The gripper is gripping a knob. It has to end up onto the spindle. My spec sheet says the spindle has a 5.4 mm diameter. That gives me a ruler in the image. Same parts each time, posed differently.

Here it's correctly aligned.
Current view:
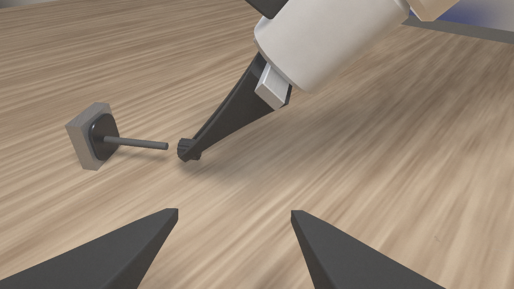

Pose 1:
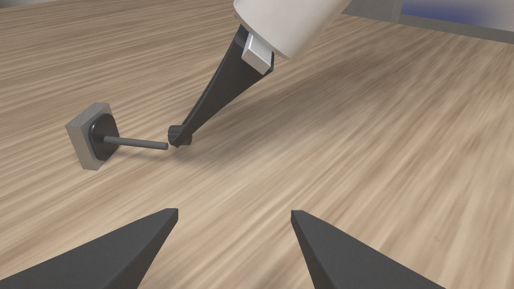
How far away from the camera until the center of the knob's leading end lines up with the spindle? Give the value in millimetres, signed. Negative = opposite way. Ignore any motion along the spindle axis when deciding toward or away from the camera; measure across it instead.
-3

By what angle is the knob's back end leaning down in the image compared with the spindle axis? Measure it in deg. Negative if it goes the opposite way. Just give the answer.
-7

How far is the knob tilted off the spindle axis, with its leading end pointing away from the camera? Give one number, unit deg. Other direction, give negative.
-3

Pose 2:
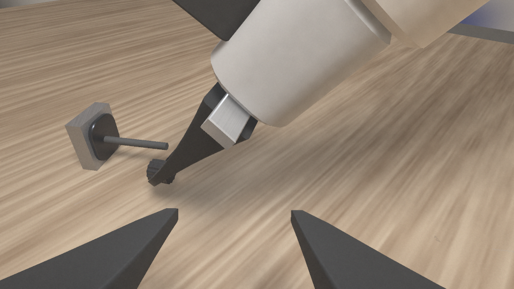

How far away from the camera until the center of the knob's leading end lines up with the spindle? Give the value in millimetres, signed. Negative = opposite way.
18

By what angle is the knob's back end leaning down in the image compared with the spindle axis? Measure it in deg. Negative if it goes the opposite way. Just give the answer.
3

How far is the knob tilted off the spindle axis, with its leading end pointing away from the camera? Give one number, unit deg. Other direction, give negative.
3

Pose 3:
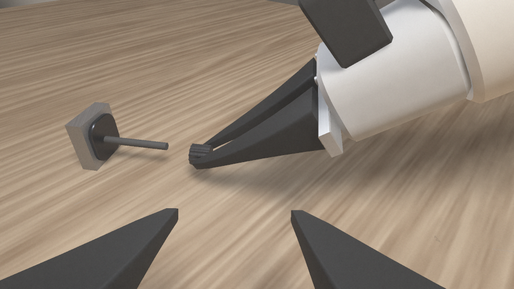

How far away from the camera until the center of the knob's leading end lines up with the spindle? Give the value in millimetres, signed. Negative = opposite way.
4

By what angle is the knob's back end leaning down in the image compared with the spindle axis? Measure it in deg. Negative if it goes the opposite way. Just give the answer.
-1

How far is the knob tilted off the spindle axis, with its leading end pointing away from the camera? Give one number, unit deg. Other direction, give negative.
-3

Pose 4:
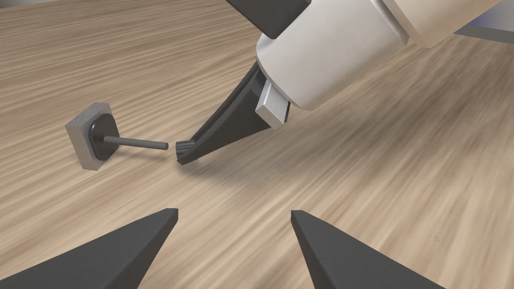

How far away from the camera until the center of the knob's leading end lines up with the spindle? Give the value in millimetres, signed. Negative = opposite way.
-2

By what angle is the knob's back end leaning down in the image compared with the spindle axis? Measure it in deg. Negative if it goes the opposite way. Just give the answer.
-14

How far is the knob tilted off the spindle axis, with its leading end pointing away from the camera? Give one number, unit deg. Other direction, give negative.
-13

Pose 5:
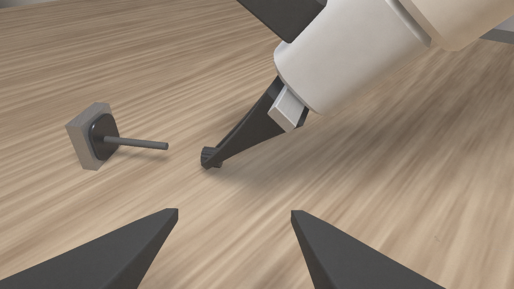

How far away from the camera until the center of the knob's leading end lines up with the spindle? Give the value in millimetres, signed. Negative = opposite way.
-11

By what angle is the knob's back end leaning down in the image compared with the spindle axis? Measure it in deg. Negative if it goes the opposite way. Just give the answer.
0

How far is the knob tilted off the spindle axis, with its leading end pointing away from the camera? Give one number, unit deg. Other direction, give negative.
0
